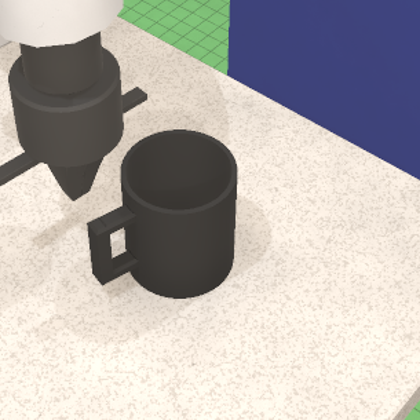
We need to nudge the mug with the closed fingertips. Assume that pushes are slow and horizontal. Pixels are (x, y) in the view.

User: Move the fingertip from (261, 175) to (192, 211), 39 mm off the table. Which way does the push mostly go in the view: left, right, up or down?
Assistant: left

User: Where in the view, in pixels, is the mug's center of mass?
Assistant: (171, 224)

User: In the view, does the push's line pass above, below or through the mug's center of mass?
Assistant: Through it

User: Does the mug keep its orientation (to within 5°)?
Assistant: Yes.
